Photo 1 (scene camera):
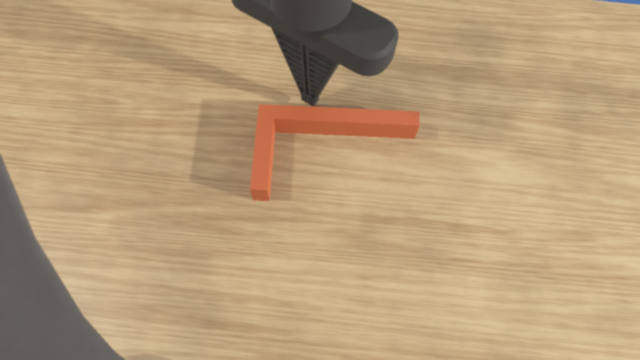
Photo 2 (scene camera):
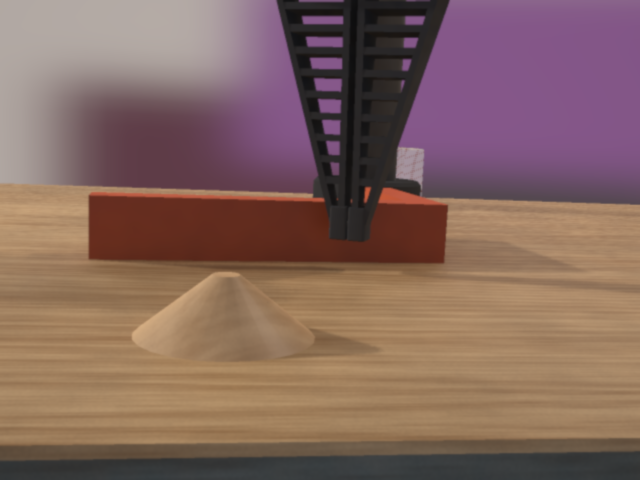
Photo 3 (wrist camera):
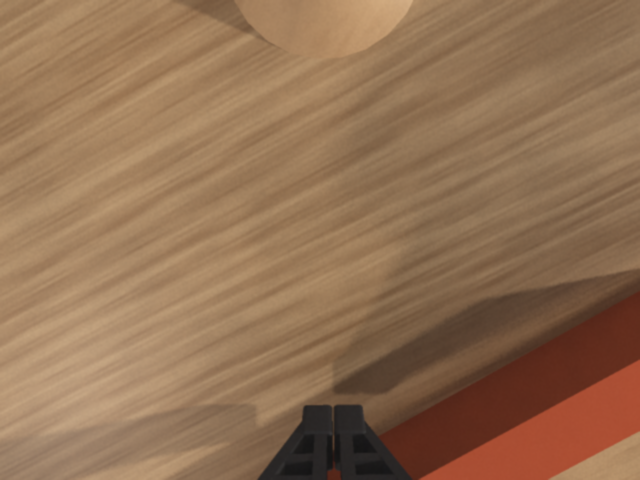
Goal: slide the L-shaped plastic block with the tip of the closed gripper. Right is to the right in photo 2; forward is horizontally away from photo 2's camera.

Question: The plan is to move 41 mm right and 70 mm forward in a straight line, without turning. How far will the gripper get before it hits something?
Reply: About 10 mm
